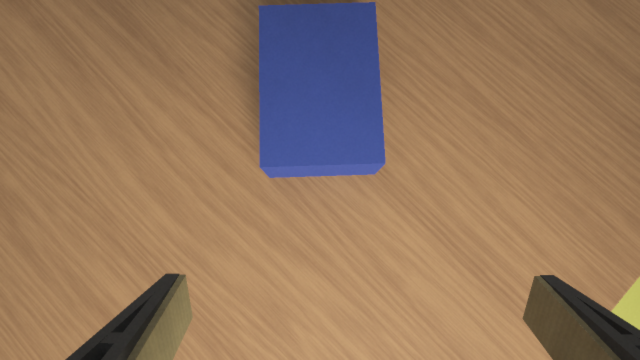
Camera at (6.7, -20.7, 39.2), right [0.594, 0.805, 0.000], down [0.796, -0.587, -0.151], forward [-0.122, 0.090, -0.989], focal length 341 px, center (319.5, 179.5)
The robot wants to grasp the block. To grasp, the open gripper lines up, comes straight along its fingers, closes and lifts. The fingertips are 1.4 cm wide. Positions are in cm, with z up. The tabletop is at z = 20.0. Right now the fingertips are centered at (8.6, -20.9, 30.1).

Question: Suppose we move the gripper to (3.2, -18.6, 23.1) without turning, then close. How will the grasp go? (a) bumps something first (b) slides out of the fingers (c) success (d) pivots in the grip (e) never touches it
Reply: c

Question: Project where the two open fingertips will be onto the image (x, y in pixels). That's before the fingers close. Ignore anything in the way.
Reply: (222, 145) and (402, 145)

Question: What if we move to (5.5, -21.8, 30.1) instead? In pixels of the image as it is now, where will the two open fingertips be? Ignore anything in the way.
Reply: (98, 219) and (425, 220)

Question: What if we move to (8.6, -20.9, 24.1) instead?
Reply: (242, 270) and (444, 271)

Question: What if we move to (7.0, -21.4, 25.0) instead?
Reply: (204, 247) and (418, 247)

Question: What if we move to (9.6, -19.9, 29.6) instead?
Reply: (246, 299) and (570, 300)
